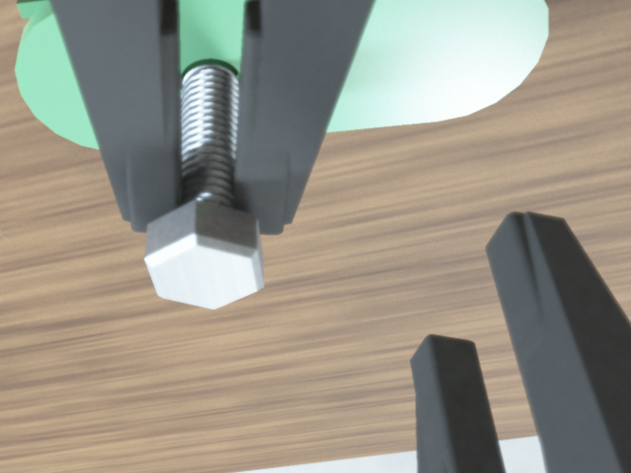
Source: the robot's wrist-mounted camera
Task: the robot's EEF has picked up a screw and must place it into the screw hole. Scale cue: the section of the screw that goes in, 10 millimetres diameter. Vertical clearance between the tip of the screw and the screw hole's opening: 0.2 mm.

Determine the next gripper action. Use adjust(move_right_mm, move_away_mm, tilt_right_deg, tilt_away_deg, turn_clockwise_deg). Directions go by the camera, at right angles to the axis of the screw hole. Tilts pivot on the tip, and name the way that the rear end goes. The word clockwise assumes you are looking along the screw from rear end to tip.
adjust(0.0, -0.2, 0, 0, 0)
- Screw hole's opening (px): (210, 82)
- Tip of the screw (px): (210, 84)
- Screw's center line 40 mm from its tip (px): (205, 276)
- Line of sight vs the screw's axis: 42°
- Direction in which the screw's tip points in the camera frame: [0.01, -0.77, 0.64]
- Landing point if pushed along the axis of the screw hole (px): (210, 83)
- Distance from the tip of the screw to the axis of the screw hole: 0.2 mm
